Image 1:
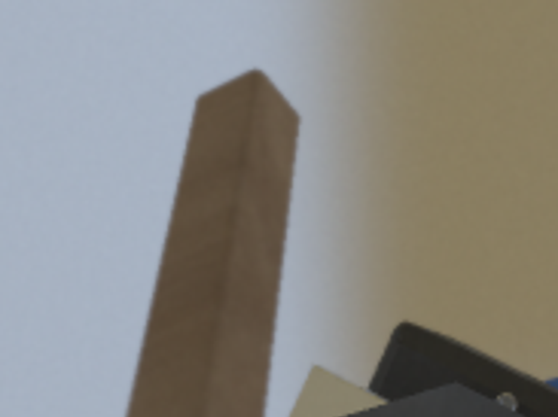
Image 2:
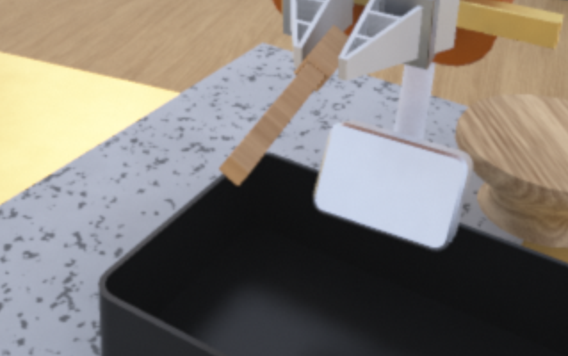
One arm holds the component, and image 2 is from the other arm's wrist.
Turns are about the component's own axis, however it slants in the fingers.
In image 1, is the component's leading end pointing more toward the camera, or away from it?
Away
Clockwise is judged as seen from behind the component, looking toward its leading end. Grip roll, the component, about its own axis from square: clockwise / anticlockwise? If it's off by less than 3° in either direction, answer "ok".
Anticlockwise
